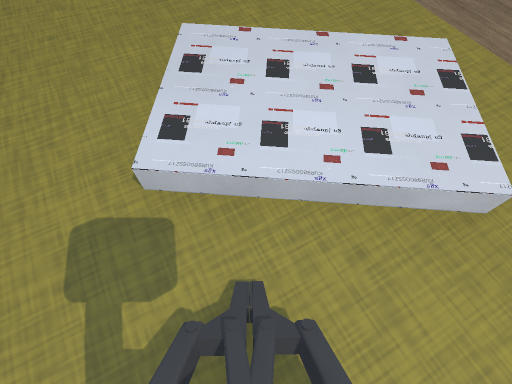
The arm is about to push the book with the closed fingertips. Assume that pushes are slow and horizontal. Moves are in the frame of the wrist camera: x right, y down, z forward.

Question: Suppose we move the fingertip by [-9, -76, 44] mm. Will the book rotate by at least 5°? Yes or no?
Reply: Yes

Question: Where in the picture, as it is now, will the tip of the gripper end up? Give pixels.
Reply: [236, 141]

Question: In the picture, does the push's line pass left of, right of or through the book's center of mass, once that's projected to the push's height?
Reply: Left of it
